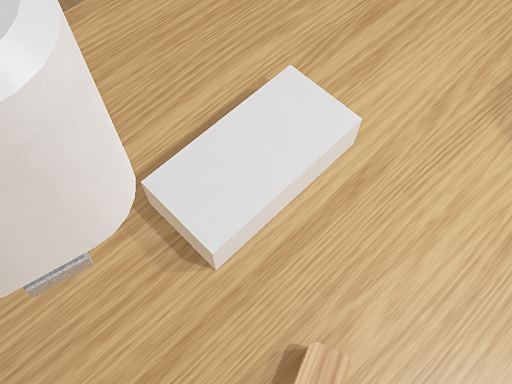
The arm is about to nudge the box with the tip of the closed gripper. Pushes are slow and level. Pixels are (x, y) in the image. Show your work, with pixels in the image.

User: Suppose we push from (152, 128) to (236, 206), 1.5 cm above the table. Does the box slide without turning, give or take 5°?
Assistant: Center of mass: (255, 161)
Looking along the push, its line passes 3.0 cm right of the center of mass.
Pushing on the right turns it counterclockwise.
Answer: No
